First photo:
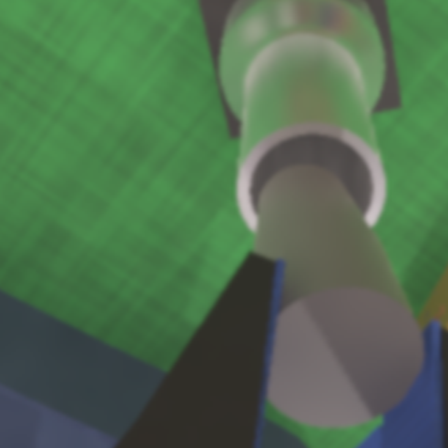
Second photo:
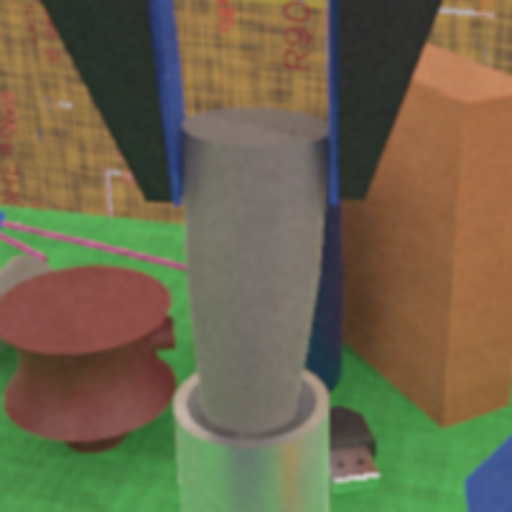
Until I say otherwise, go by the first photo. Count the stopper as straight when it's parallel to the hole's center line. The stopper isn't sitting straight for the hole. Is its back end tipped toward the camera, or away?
Toward

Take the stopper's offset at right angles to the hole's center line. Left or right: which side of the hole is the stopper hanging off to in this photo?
left

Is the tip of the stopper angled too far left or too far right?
Too far left

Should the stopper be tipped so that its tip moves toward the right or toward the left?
Its tip should move toward the right.

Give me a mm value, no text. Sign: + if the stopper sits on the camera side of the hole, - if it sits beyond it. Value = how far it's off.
-2.2

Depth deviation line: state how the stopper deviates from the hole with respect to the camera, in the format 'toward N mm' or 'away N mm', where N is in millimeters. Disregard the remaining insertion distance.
away 2.2 mm

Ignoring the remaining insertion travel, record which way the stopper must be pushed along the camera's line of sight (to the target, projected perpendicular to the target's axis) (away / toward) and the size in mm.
Toward, 2.2 mm
